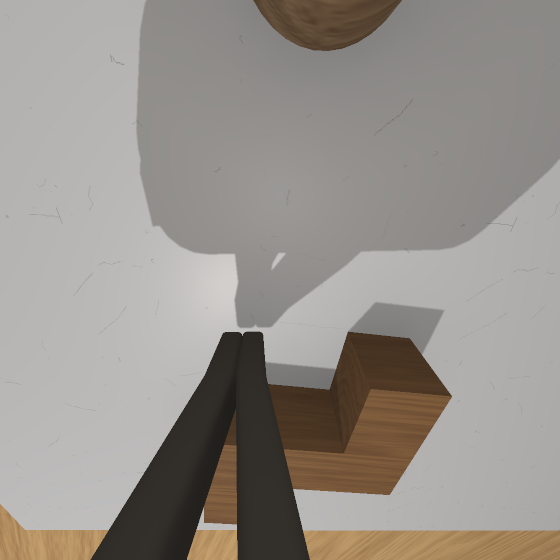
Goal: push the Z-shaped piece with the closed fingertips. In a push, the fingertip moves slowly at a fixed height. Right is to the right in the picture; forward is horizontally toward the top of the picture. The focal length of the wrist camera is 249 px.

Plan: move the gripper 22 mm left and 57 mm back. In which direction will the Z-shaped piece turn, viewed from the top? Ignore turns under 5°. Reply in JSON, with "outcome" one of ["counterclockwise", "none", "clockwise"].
{"outcome": "counterclockwise"}

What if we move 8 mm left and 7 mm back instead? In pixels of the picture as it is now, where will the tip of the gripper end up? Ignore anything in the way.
(224, 360)

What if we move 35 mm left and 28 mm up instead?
(116, 411)
